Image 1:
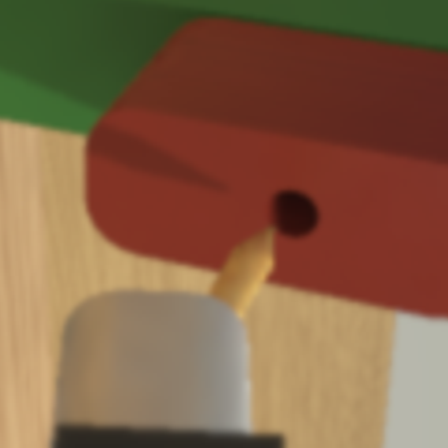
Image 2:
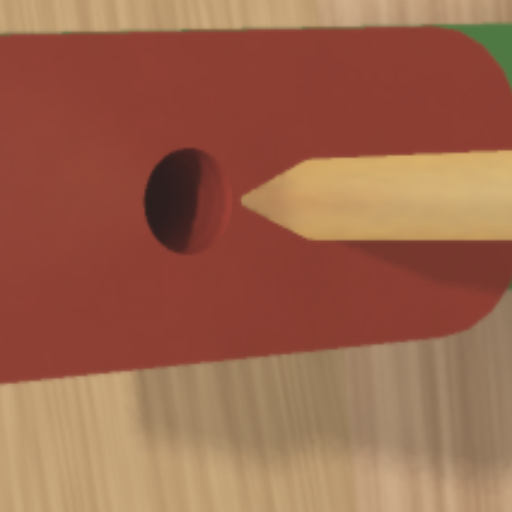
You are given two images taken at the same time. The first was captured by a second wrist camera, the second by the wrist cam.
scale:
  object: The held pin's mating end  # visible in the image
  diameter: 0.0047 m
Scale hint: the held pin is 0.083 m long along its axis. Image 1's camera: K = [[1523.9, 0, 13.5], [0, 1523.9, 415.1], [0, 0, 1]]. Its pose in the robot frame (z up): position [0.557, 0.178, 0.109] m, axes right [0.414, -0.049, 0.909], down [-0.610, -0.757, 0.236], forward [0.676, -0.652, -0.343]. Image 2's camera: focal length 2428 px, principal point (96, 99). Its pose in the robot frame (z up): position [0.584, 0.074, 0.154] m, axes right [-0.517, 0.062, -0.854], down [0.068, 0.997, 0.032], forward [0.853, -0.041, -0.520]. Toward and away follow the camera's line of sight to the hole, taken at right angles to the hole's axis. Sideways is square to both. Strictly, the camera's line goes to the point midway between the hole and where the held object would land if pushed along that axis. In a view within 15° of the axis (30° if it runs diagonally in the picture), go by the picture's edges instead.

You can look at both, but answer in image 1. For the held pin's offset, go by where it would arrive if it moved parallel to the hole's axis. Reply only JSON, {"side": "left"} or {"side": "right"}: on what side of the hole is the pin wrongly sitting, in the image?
{"side": "left"}

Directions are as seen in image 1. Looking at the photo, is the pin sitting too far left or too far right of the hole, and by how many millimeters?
Too far left, 1.3 mm

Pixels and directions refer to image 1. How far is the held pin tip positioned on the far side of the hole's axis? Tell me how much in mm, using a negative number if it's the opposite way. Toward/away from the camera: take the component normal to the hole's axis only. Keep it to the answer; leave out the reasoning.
+0.6

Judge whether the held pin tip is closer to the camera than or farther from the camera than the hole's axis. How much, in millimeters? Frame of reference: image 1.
farther, 0.6 mm

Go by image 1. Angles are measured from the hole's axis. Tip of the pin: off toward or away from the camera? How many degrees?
Toward, 2°

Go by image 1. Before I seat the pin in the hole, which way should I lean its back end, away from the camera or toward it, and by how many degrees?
Toward the camera, by 2 degrees.
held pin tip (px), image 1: (270, 228)
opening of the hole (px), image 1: (292, 214)
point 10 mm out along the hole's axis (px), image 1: (267, 254)
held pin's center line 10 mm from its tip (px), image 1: (244, 272)
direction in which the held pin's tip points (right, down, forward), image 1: [0.42, -0.59, 0.69]
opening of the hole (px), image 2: (188, 201)
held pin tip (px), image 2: (245, 200)
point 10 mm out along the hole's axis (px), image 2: (282, 205)
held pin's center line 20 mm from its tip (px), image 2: (457, 196)
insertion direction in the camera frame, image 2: [-0.52, 0.01, 0.85]
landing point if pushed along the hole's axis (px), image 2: (207, 199)
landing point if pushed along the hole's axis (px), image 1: (280, 212)
